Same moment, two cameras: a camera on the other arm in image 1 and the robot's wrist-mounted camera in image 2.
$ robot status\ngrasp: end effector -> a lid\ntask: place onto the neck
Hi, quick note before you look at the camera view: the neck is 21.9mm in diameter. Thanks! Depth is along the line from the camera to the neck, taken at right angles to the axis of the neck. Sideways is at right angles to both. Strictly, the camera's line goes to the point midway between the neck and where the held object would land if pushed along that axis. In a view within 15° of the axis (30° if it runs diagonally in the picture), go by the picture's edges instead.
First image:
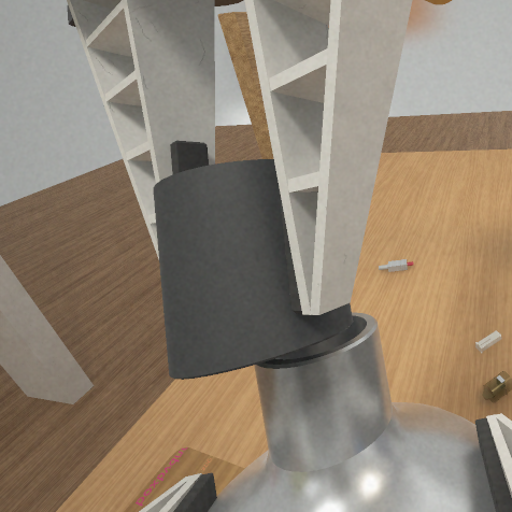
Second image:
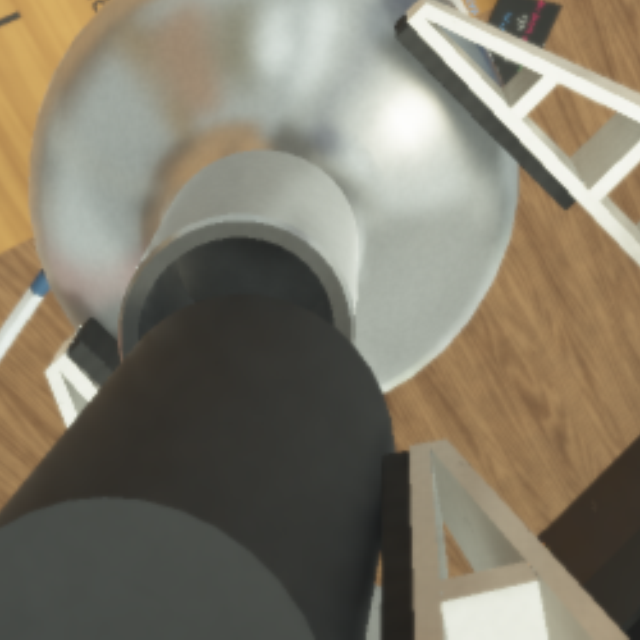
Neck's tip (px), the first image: (318, 334)
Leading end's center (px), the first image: (270, 344)
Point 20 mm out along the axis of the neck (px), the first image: (299, 227)
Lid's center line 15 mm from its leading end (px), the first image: (258, 253)
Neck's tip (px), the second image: (236, 332)
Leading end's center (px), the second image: (246, 446)
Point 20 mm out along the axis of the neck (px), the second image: (191, 501)
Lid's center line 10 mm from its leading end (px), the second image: (210, 525)
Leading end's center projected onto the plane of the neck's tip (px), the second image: (250, 428)
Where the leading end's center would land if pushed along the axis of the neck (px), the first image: (272, 359)
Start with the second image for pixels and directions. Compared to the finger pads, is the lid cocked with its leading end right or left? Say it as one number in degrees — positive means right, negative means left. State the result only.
7
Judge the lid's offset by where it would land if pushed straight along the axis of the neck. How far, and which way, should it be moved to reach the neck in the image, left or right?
3.2 mm left
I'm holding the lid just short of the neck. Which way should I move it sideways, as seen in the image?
Left.
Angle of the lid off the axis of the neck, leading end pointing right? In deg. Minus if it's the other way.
9
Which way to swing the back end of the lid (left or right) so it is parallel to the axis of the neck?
Right
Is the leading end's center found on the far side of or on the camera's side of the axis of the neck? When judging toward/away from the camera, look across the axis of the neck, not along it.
Far side
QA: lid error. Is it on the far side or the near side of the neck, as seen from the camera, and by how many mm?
Far side, 8.6 mm
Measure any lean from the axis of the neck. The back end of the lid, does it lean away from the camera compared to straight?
No
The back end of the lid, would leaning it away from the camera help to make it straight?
Yes
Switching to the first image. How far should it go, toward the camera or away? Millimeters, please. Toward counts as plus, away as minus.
-4.9 mm
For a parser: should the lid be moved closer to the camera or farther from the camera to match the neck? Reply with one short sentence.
It should be moved farther from the camera.
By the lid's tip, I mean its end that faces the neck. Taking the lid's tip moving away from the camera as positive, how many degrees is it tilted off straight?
-10°
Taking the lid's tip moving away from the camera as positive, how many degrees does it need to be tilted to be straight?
10°
